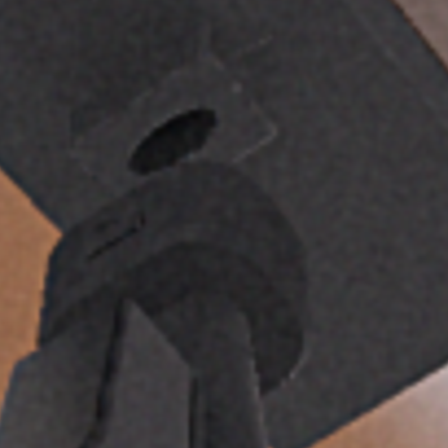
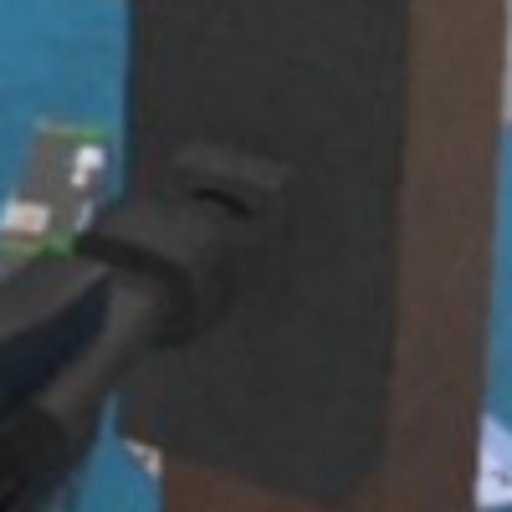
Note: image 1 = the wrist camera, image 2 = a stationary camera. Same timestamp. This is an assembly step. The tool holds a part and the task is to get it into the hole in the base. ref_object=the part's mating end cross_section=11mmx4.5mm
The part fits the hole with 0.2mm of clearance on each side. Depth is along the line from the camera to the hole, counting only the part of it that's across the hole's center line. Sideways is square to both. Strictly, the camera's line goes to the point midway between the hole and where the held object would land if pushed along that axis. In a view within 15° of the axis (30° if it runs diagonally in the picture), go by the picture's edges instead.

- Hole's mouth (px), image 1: (172, 142)
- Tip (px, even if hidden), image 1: (178, 178)
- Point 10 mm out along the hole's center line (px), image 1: (173, 189)
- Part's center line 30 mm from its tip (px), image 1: (174, 330)
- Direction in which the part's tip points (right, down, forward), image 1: [0.02, -0.53, 0.85]
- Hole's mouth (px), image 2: (222, 205)
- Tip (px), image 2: (216, 206)
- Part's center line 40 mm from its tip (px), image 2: (112, 312)
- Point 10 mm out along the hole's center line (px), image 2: (197, 228)
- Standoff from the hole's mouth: 4.3 mm
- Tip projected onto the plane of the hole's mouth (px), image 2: (226, 196)
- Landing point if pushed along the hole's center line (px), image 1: (178, 158)

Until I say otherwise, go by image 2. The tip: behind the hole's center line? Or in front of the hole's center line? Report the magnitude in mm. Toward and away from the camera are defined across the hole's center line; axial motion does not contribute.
In front, 2.0 mm

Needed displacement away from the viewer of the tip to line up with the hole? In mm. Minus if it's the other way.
2.0

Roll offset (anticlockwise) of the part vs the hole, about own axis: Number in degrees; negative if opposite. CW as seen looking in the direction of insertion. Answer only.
-3

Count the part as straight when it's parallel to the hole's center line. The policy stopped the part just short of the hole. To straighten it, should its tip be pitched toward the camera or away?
Its tip should be pitched away from the camera.

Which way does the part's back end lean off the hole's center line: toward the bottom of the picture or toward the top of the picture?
Down

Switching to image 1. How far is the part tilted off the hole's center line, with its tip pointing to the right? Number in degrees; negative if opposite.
2

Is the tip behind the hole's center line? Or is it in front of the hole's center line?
Behind

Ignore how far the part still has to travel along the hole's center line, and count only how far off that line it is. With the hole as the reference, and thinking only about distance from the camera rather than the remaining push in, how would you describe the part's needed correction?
Closer to the camera
